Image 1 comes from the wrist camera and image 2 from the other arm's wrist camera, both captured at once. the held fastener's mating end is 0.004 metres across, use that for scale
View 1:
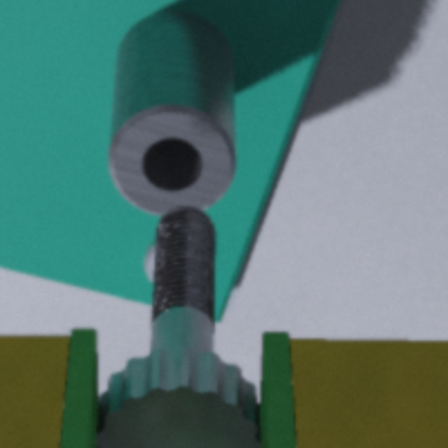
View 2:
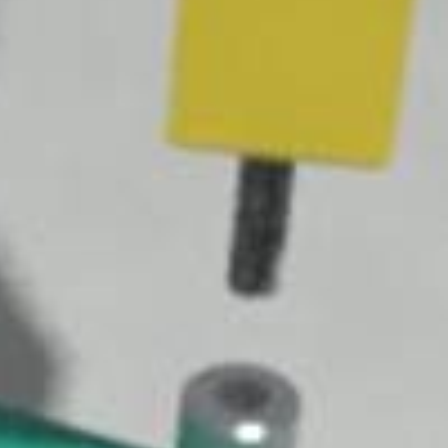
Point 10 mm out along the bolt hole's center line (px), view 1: (170, 240)
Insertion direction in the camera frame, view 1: [-0.01, -0.60, 0.80]
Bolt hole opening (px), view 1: (172, 164)
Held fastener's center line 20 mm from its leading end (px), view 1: (180, 409)
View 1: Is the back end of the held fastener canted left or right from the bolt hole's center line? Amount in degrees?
Left, 0.6°
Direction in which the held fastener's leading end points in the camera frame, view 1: [0.00, -0.60, 0.80]
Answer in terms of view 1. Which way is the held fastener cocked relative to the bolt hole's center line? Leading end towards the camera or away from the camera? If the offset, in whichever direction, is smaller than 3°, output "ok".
ok
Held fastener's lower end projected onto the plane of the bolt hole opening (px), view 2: (241, 386)
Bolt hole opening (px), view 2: (242, 395)
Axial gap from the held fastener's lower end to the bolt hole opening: 0.89 cm
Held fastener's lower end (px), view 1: (186, 229)
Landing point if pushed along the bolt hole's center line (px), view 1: (187, 163)
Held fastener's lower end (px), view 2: (253, 285)
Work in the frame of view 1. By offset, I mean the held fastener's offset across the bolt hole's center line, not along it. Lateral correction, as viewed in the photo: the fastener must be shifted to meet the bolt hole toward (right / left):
Left
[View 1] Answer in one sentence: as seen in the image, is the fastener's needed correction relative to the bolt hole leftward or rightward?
Its needed correction is leftward.
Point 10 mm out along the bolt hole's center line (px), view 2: (255, 280)
